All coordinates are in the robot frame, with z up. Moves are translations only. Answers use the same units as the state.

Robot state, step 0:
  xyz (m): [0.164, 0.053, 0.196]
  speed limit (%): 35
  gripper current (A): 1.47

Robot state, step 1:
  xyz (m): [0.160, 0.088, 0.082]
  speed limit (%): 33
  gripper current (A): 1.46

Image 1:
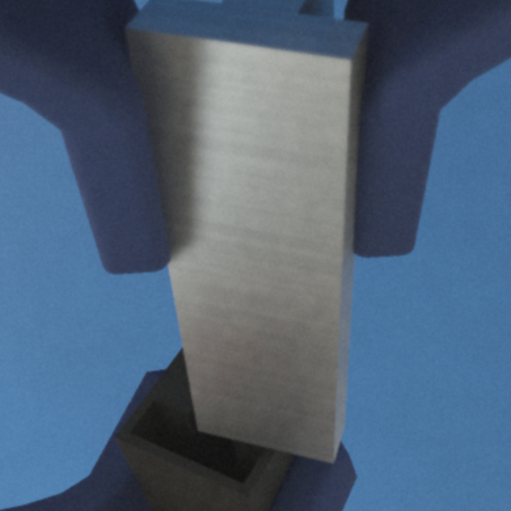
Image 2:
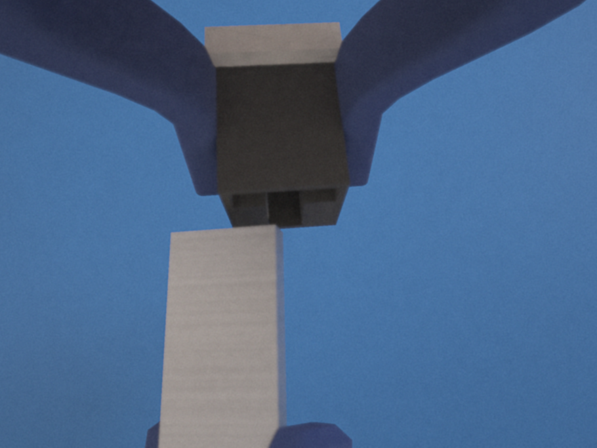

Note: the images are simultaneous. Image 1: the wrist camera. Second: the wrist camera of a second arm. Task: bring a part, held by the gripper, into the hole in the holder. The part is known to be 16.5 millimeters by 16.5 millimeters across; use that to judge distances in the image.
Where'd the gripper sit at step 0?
[0.164, 0.053, 0.196]
